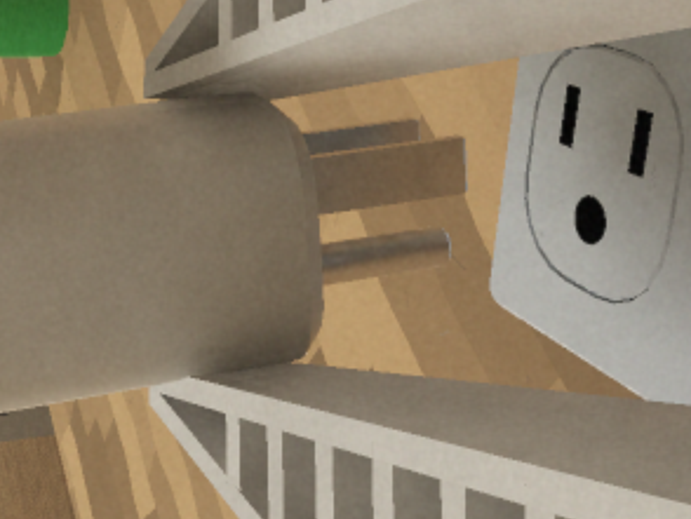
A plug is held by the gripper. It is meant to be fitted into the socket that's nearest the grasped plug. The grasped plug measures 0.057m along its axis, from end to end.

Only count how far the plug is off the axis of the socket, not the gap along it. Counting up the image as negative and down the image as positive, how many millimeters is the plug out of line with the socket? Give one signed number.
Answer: +1.7 mm
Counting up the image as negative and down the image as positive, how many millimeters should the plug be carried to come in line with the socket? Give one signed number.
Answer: -1.7 mm
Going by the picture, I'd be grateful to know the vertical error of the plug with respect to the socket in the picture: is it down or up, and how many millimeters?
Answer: Down, 1.7 mm
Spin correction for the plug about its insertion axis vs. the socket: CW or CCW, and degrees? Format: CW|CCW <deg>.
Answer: CW 5
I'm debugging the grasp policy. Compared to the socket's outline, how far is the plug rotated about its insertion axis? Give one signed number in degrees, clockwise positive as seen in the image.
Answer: -5°
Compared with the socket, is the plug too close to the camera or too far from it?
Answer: Too far
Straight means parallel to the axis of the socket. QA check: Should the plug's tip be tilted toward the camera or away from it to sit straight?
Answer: The tip should be tilted 9° away from the camera.
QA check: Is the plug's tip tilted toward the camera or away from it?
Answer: The tip is tilted 9° toward the camera.
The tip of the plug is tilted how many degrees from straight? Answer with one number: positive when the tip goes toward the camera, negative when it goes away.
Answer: +9°
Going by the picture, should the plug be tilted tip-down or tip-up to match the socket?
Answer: tip-down
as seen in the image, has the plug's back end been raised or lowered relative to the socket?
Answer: it's been lowered.
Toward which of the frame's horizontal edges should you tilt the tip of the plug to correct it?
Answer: Toward the bottom edge
